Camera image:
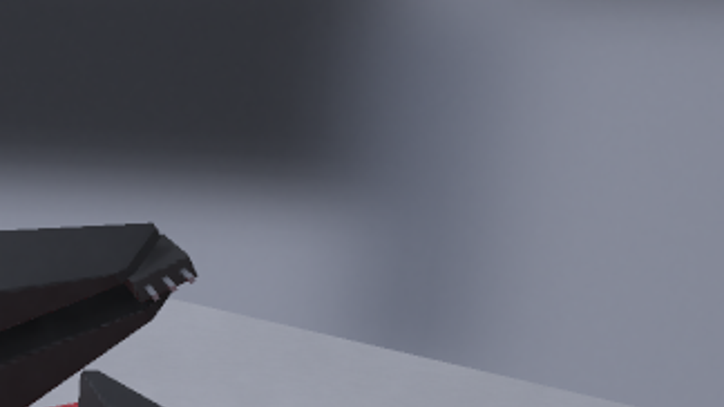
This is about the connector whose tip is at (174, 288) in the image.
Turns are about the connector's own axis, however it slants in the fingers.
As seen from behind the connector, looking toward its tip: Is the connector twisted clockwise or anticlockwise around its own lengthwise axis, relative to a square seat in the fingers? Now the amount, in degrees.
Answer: anticlockwise, 14.1°
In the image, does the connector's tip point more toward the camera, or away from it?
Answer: toward
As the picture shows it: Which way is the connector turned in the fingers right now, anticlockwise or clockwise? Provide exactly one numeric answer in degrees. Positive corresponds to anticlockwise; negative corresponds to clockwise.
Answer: -14.1
